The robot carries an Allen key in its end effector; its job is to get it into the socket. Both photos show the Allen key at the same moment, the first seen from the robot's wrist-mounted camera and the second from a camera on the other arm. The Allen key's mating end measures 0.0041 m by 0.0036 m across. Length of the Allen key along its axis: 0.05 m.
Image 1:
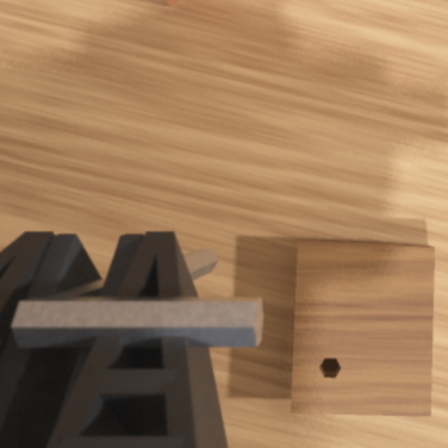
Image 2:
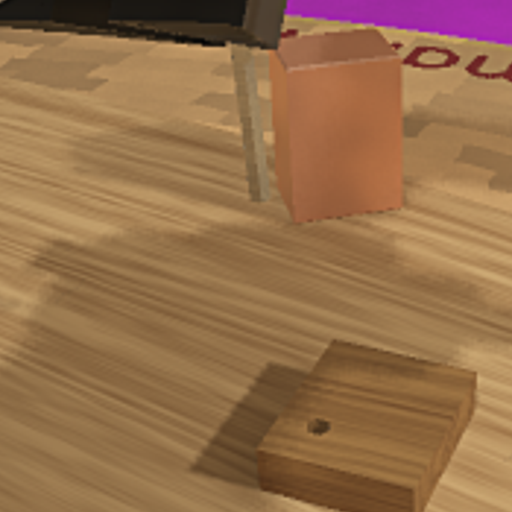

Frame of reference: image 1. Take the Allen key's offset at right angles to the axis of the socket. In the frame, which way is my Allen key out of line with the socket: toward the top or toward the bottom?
top
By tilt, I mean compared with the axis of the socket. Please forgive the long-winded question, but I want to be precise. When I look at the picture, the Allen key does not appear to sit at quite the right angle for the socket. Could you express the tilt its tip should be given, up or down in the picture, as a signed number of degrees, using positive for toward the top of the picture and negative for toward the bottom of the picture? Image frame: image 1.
-1.8°
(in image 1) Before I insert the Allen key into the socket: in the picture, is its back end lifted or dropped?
Dropped
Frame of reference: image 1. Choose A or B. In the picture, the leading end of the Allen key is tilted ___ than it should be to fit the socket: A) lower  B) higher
B
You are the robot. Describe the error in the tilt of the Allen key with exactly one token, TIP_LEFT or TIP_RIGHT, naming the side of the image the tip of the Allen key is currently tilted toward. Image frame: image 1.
TIP_RIGHT
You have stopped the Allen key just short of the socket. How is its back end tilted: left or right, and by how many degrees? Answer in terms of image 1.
Left, 2.2°
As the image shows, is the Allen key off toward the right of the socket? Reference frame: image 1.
No
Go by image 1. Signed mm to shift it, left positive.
-19.3 mm
